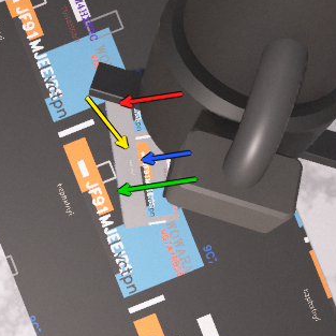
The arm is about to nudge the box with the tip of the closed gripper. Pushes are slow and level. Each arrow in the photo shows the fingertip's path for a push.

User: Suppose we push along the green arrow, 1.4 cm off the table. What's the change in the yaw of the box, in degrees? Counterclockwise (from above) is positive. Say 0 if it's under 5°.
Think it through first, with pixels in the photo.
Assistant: The push goes from [195, 179] to [119, 190].
In the photo, it goes mostly left.
The center of mass is at [140, 160].
The push's line passes below the center of mass.
Pushing left, below the center of mass, turns it clockwise.
Answer: -28
